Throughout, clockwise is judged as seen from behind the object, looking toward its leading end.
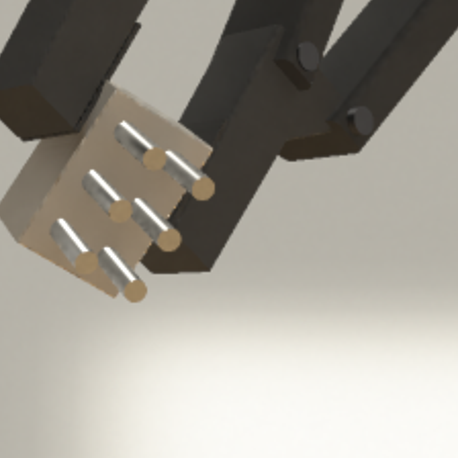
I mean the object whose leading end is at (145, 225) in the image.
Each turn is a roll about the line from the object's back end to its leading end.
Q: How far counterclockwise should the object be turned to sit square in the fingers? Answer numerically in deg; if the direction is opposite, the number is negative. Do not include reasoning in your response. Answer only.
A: 13.7
